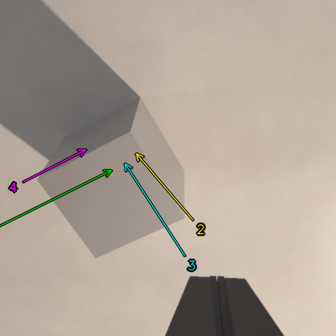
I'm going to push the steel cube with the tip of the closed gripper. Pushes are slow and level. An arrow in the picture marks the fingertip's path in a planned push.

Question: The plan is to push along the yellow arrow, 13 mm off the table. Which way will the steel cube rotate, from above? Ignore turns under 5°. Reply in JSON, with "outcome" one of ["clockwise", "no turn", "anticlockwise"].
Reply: {"outcome": "anticlockwise"}
